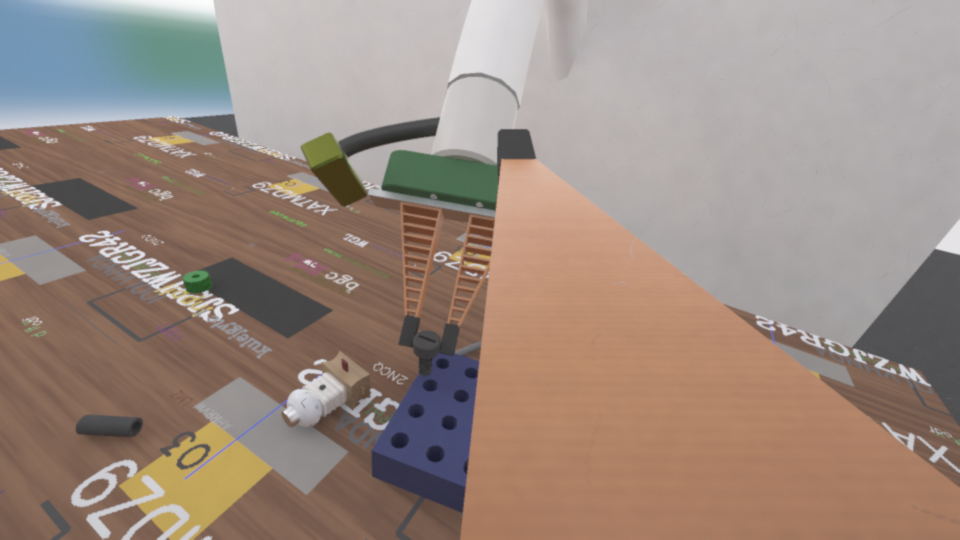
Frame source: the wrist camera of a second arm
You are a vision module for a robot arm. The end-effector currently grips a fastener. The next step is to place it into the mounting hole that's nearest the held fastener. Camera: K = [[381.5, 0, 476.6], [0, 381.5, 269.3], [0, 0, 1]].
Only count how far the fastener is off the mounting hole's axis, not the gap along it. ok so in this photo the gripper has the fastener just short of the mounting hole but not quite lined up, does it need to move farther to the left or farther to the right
farther to the right

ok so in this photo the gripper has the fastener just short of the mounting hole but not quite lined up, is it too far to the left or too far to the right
too far to the left

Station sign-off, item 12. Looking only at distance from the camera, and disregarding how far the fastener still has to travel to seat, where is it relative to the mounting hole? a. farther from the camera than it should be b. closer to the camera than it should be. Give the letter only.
a
